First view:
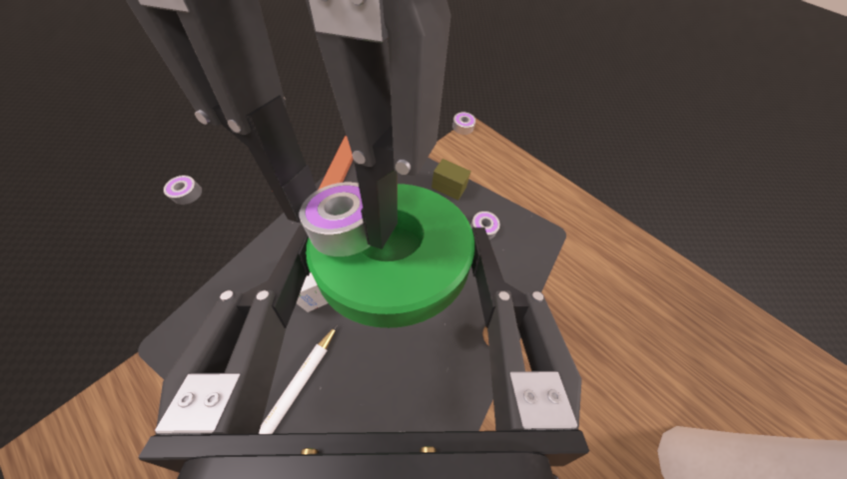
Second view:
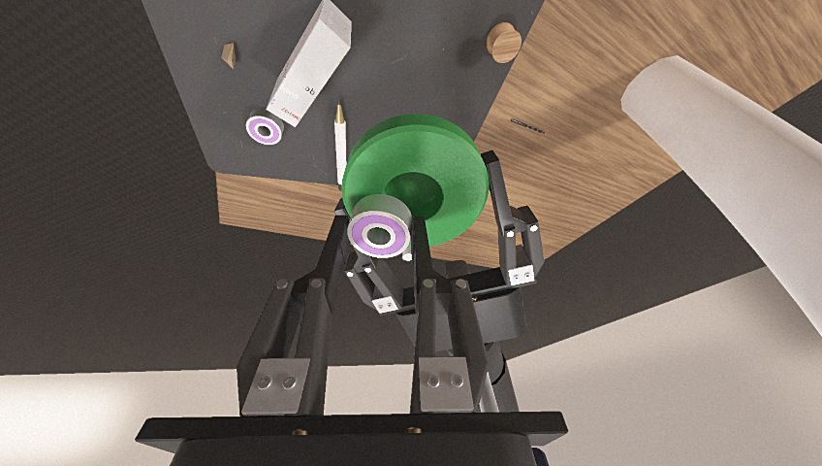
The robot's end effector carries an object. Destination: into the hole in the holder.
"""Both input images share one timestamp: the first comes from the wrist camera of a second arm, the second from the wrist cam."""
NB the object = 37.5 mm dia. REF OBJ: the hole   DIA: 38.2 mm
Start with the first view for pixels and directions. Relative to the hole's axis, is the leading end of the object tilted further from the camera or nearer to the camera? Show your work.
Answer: Leading end at (347, 228)
10 mm back along its center line: (342, 214)
If it were straight, that would be at (343, 215)
The difference has a component of 0.8 px further from the camera
At about 1.39 px/mm, that's 0.8 / 1.39 = 0.6 mm
Its rear end leans asin(0.6 / 10) = 3° that way, so its leading end points nearer to the camera
Answer: nearer

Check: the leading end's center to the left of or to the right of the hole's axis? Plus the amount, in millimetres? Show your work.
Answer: Leading end at (347, 228), hole at (388, 232)
Gap along the axis ≈ 6.5 mm
Pushed straight in, it lands at (349, 236)
Its miss has a component of 39.7 px to the left
Scale that way ≈ 1.85 px/mm
Offset = 39.7 / 1.85 = 21.5 mm
Answer: 21.5 mm left

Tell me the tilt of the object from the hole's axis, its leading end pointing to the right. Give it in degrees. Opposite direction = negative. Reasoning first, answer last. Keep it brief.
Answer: Leading end at (347, 228)
10 mm back along its center line: (342, 214)
If it were straight, that would be at (343, 215)
The difference has a component of 1.2 px to the left
At about 2.07 px/mm, that's 1.2 / 2.07 = 0.6 mm
Its rear end leans asin(0.6 / 10) = 3° that way, so its leading end points to the right
Answer: +3
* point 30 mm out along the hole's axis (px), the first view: (384, 190)
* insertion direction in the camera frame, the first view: [-0.03, 0.64, 0.77]
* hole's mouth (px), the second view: (412, 199)
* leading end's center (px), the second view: (382, 218)
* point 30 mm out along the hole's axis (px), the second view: (414, 232)
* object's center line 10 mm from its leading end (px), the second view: (380, 229)
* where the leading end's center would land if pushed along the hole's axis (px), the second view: (383, 212)

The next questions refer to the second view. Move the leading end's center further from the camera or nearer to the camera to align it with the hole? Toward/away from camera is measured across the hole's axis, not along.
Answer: nearer
